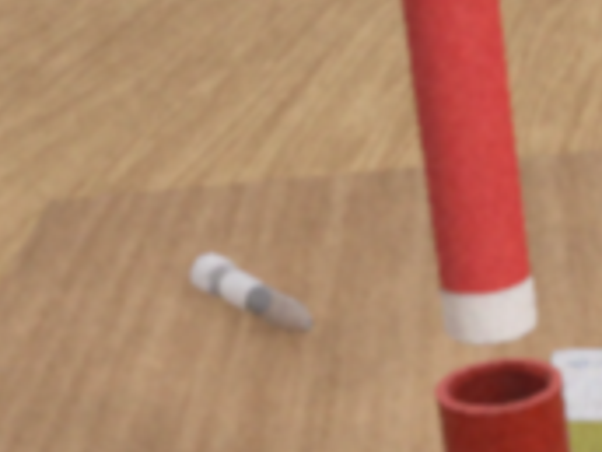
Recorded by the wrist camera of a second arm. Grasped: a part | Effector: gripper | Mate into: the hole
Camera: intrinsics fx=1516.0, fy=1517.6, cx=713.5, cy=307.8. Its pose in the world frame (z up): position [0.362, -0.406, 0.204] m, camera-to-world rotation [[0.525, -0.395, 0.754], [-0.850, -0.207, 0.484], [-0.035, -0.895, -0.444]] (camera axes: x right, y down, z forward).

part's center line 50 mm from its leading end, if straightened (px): (460, 71)
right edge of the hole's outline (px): (546, 377)
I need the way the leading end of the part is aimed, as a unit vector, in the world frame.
[-0.05, -0.06, -1.00]
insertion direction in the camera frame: [0.06, 0.93, 0.38]
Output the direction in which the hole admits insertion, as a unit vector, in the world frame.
[-0.05, -0.06, -1.00]
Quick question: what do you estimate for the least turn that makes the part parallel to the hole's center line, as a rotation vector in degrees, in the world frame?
[0, 0, 0]
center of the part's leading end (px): (491, 329)
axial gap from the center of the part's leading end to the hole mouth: 11.4 mm
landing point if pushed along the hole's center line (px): (497, 383)
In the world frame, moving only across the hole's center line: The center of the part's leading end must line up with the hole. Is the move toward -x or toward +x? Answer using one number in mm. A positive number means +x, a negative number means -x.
0.3
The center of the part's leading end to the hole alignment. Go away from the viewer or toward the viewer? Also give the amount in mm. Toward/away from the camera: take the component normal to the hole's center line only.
away, 0.1 mm
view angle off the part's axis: 68°
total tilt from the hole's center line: 0°
